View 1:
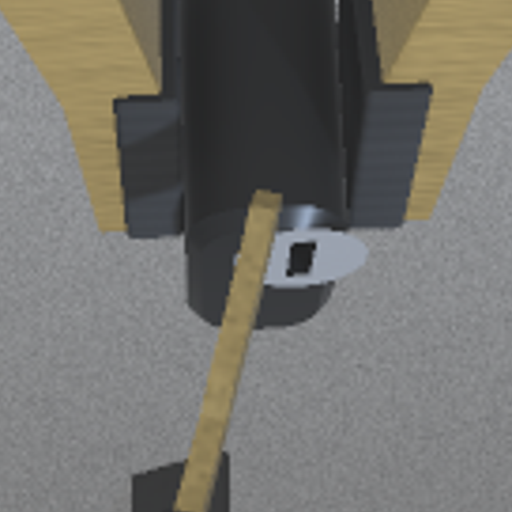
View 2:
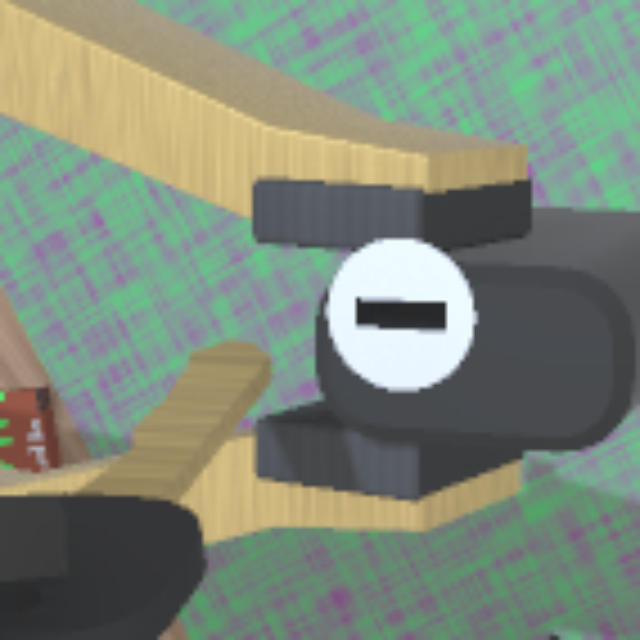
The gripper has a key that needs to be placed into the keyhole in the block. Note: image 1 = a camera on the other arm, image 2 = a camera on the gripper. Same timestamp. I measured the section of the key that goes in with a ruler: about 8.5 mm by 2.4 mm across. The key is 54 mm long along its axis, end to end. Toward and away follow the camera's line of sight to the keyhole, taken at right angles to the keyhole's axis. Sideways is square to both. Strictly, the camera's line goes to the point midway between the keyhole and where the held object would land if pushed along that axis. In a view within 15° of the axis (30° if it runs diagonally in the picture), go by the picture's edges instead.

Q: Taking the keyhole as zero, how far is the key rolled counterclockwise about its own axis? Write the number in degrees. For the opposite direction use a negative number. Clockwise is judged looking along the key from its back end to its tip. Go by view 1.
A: 1
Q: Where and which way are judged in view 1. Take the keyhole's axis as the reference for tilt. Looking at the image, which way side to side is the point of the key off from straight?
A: Right
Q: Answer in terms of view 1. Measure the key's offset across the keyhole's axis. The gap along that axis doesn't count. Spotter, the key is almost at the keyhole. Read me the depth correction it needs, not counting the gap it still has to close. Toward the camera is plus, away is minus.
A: -16 mm
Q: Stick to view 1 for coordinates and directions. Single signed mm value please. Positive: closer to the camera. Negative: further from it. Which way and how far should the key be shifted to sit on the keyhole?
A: -16
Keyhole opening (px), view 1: [300, 259]
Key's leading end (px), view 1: [268, 198]
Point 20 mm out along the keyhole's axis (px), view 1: [309, 436]
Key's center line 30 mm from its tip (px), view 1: [194, 496]
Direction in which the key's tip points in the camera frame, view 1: [0.25, -0.95, 0.19]
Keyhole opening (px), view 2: [400, 314]
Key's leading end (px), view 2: [240, 352]
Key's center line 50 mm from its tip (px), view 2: [17, 623]
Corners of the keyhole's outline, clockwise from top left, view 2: [356, 298], [445, 303], [445, 331], [356, 326]
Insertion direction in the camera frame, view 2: [0.23, -0.22, 0.95]
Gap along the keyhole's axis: 1 mm
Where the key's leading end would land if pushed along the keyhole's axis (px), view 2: [243, 351]
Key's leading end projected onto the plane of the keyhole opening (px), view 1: [268, 190]
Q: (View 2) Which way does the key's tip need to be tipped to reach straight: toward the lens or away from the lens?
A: Away from the lens, by 7°.
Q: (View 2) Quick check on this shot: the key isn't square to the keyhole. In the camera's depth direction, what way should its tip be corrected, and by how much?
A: Away from the camera, 7°
